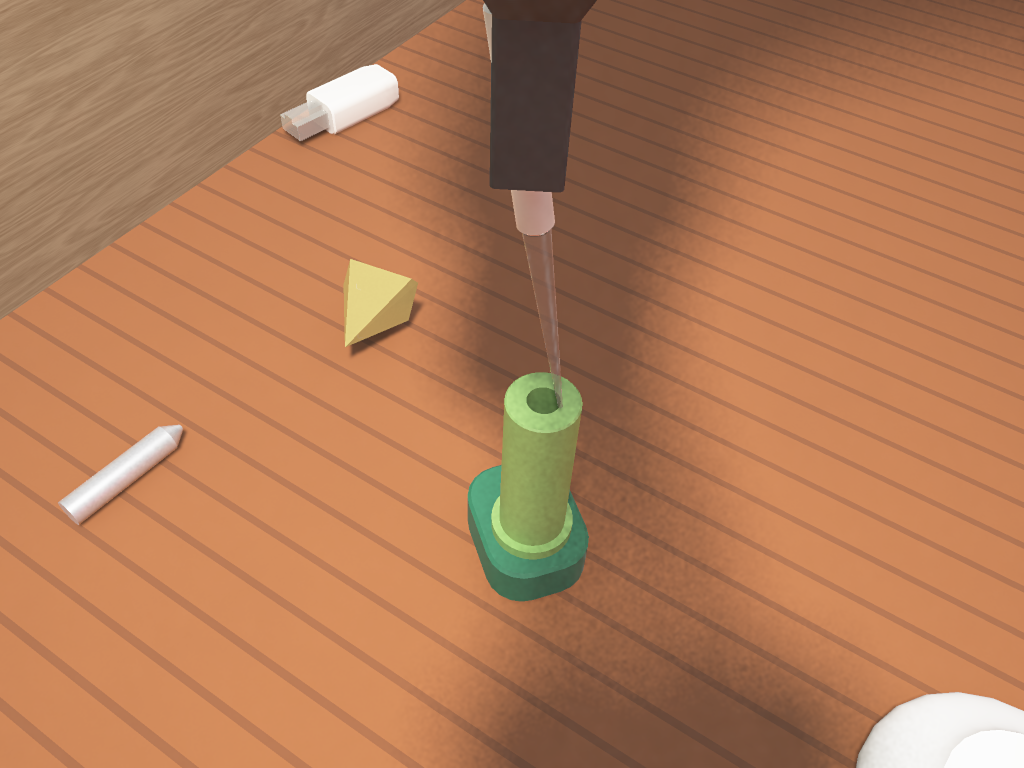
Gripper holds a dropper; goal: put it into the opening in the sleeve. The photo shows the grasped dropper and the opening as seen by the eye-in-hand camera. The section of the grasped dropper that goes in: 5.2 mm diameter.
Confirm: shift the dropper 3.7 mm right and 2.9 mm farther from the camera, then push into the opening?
No. That move goes the wrong way. Tilt the dropper's top 9.8 degrees right and 2.6 degrees closer to the camera, pivoting on its tip. Shift the dropper 3.7 mm left and 2.9 mm farther from the camera. Then slide it straight in.

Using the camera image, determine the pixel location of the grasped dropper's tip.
[560, 406]

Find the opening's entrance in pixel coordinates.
[543, 400]

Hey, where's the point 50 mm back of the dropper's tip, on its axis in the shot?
[534, 211]

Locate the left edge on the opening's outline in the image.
[526, 398]

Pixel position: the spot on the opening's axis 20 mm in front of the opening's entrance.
[549, 337]

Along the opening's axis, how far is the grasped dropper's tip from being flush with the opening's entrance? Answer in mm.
2.2 mm

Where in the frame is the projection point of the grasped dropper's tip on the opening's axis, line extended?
[544, 394]

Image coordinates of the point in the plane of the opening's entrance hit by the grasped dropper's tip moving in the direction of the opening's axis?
[559, 412]

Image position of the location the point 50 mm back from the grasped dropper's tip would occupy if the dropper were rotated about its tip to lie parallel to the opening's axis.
[583, 220]
